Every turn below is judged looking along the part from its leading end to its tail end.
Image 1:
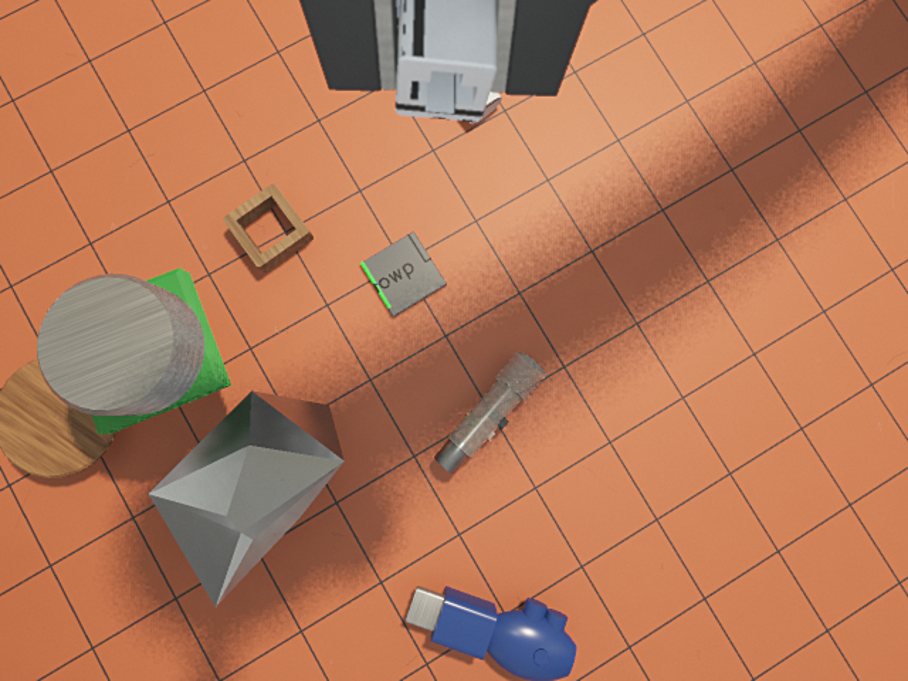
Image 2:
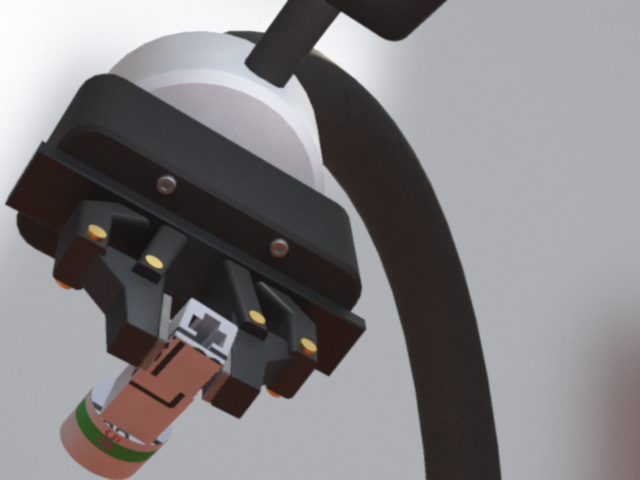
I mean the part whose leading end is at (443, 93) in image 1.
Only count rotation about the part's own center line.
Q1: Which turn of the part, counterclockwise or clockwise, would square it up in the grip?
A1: Counterclockwise
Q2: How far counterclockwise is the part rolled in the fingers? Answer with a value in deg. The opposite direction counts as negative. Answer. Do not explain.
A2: -6
